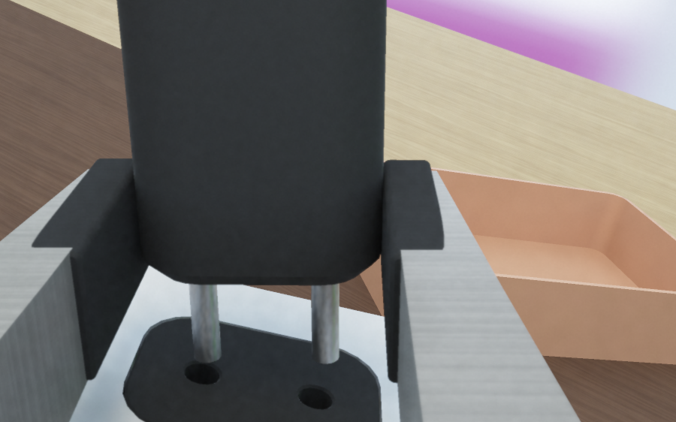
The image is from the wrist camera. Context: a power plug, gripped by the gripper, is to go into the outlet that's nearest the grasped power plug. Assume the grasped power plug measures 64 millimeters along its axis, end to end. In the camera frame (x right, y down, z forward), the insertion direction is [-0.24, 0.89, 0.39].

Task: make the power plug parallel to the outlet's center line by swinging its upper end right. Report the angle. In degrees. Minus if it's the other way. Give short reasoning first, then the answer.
Bottom at [266, 358]
50 mm back along its center line: [254, 51]
If it were straight, that would be at [341, 62]
The difference has a component of 87.0 px left
At about 7.21 px/mm, that's 87.0 / 7.21 = 12.1 mm
Its upper end leans asin(12.1 / 50) = 14° that way, so its bottom points right
Answer: +14
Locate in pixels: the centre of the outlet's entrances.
[259, 384]
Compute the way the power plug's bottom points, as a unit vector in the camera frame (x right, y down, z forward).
[0.00, 0.92, 0.40]
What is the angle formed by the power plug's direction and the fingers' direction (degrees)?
90
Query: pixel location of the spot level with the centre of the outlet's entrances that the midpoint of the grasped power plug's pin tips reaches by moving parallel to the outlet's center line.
[260, 384]
